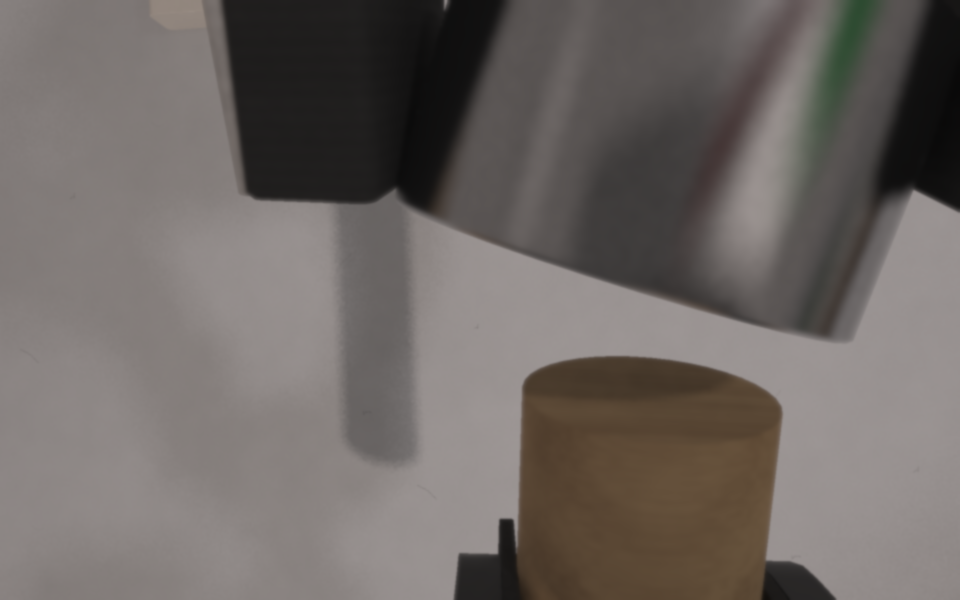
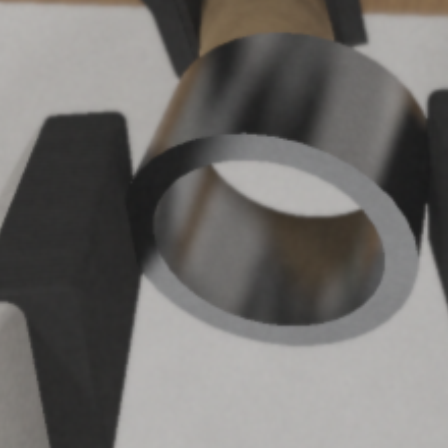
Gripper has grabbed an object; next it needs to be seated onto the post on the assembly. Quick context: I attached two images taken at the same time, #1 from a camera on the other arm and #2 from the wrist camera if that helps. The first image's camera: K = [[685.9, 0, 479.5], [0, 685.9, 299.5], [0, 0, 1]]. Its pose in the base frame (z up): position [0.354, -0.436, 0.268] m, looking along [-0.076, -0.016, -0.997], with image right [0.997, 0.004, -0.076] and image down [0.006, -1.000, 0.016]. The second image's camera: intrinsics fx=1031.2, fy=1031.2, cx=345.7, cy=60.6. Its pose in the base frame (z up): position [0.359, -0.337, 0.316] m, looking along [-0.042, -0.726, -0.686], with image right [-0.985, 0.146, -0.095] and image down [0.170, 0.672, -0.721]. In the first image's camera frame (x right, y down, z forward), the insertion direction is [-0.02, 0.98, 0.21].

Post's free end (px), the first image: x=647, y=392
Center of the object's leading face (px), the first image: x=611, y=263
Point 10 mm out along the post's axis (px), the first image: x=655, y=276
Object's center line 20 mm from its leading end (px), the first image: x=692, y=18
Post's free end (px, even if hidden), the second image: x=270, y=98
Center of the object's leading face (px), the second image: x=299, y=141
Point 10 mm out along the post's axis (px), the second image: x=273, y=138
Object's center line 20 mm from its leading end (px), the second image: x=268, y=247
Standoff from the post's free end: 10.9 mm
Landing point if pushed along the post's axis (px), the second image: x=295, y=97
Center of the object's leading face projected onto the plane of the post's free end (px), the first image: x=604, y=388
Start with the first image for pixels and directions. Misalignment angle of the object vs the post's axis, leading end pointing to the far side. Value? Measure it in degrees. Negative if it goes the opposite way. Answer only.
-6
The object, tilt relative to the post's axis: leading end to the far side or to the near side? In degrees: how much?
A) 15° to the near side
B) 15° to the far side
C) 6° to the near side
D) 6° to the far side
C
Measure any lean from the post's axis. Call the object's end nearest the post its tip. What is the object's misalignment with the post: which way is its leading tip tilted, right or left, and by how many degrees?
Left, 15 degrees
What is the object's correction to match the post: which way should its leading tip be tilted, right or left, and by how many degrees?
Right, 15 degrees
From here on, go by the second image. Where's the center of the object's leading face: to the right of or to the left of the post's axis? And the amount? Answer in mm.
Right, 3.6 mm
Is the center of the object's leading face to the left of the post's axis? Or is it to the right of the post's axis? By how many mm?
Right, 3.6 mm
